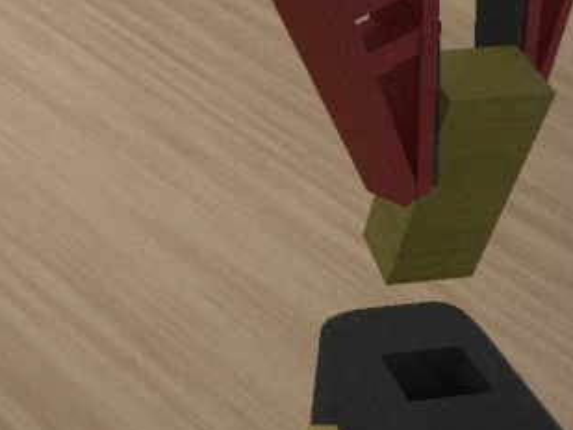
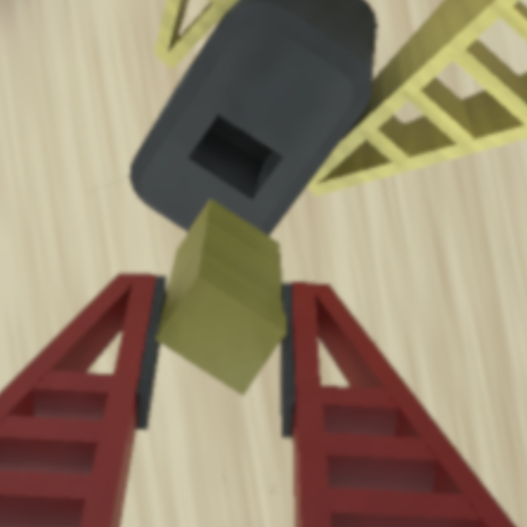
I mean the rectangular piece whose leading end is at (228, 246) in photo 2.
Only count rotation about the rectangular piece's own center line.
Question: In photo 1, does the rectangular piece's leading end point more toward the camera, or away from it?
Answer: away
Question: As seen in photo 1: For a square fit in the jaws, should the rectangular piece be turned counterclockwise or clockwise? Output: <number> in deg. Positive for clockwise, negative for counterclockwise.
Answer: -30
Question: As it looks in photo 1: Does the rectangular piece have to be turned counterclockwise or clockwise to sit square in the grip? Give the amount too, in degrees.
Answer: counterclockwise, 30°
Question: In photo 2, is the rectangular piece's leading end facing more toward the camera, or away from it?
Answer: away
